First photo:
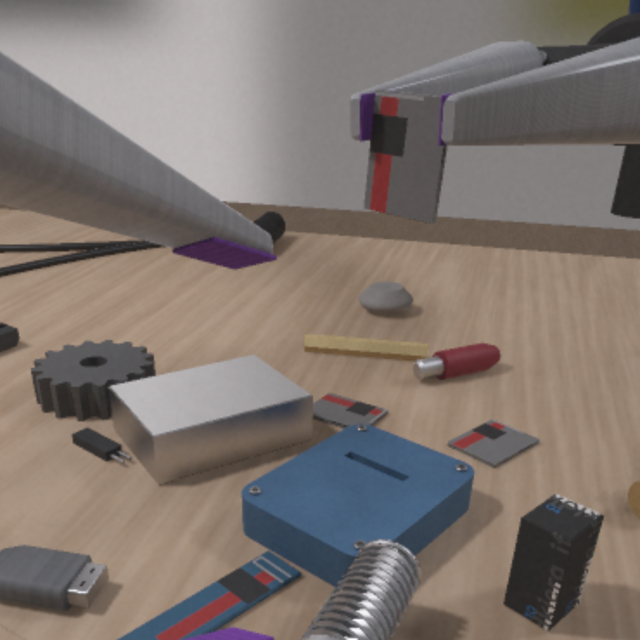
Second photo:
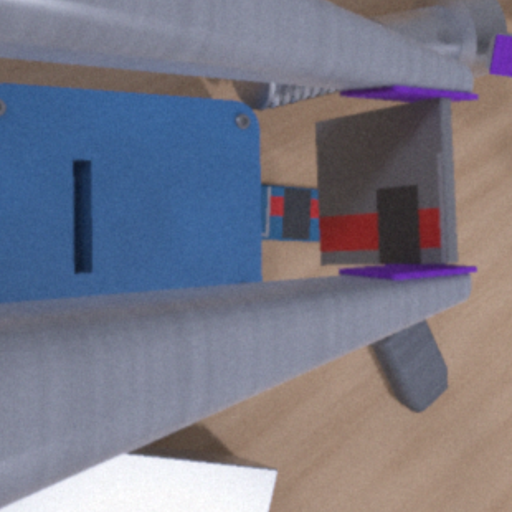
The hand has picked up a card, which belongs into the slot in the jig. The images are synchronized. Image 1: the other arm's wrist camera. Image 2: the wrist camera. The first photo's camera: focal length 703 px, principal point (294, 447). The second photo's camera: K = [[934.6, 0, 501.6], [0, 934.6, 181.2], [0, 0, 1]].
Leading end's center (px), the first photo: (398, 215)
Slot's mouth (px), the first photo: (376, 466)
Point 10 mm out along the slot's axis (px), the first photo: (377, 441)
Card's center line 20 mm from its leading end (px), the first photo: (407, 141)
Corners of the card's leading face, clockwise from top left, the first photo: (363, 208), (367, 207), (435, 223), (431, 224)
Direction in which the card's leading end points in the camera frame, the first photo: [-0.06, 0.86, 0.50]
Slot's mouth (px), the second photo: (82, 216)
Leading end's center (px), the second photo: (322, 193)
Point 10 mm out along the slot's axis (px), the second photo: (101, 216)
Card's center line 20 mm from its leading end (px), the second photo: (397, 185)
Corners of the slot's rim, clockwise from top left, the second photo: (72, 159), (91, 159), (92, 272), (74, 274)
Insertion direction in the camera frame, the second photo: [-0.73, 0.03, 0.68]
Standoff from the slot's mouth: 88 mm
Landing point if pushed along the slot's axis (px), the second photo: (95, 203)
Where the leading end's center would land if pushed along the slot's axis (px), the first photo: (378, 472)
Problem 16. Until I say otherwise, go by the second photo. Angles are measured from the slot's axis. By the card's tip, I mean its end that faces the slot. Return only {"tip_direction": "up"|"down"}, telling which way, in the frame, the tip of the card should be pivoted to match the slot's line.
{"tip_direction": "up"}
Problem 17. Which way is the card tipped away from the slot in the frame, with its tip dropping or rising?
dropping
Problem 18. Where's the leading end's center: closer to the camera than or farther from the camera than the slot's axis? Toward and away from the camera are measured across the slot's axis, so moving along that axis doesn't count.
Farther
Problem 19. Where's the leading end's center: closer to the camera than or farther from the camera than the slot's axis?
Farther
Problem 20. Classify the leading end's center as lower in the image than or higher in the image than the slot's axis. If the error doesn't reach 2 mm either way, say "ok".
Higher
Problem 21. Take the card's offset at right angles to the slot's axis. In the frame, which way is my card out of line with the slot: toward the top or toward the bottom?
top
